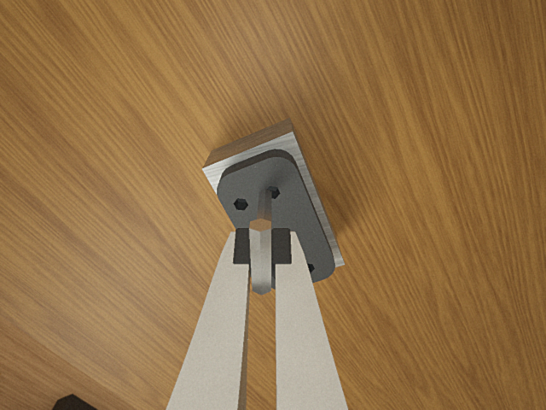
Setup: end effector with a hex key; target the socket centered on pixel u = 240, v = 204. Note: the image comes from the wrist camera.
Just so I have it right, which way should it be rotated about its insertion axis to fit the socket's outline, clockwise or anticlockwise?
Anticlockwise
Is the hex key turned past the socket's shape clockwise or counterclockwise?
clockwise
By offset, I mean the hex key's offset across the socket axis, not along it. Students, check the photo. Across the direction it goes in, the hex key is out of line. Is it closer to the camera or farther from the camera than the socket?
Closer
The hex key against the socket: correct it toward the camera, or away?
away
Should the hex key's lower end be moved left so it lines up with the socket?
Yes
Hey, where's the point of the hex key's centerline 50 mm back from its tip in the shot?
[262, 255]
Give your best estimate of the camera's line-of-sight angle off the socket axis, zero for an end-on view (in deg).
30°
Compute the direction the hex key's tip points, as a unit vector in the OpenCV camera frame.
[0.00, -0.49, 0.87]
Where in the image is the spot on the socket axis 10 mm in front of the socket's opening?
[239, 214]
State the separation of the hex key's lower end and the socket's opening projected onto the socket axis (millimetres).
0.2 mm
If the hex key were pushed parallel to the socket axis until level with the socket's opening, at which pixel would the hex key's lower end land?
[265, 194]
